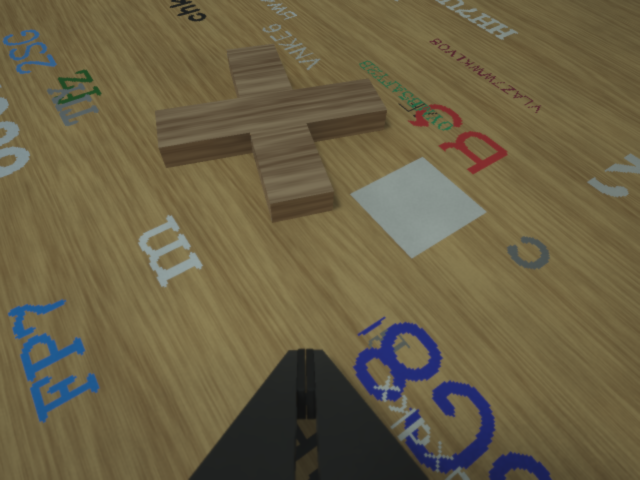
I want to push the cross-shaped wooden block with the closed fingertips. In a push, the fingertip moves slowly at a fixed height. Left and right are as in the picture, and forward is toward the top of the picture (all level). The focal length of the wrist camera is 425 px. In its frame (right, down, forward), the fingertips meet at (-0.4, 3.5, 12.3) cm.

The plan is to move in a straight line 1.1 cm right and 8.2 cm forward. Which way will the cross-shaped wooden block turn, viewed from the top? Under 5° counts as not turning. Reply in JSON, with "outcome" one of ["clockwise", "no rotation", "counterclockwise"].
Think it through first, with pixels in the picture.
The push goes from (305, 361) to (338, 162).
In the picture, it goes mostly up.
The center of mass is at (273, 120).
The push's line passes right of the center of mass.
Pushing up, right of the center of mass, turns it counterclockwise.
Answer: {"outcome": "counterclockwise"}

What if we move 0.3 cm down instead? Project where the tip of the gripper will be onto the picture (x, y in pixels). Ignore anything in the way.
(305, 365)

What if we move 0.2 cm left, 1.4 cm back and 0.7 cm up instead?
(297, 403)
